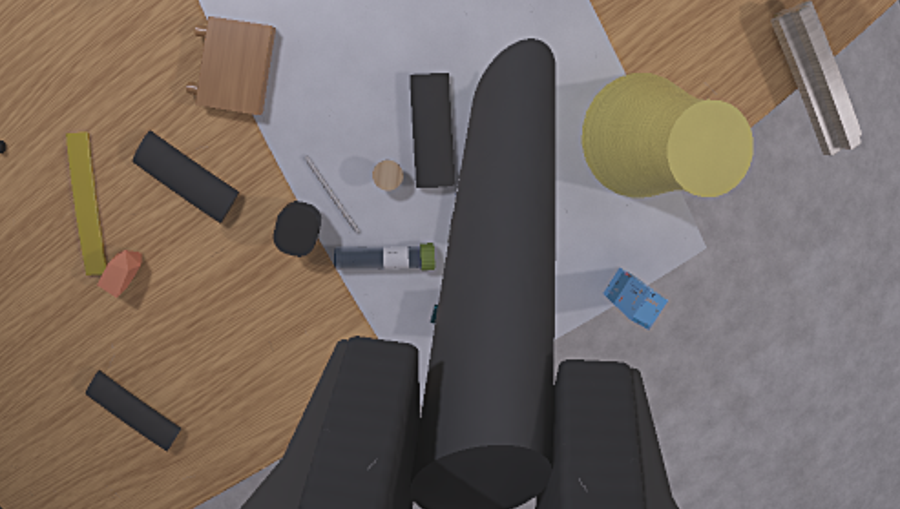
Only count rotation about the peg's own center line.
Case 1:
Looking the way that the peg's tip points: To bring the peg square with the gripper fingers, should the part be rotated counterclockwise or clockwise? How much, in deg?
17 degrees counterclockwise
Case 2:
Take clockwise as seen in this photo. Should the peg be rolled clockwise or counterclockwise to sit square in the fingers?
Counterclockwise
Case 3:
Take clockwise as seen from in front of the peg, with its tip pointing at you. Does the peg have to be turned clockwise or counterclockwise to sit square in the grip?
Clockwise
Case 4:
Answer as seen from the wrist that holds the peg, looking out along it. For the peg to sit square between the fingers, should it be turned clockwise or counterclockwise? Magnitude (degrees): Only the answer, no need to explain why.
17 degrees counterclockwise
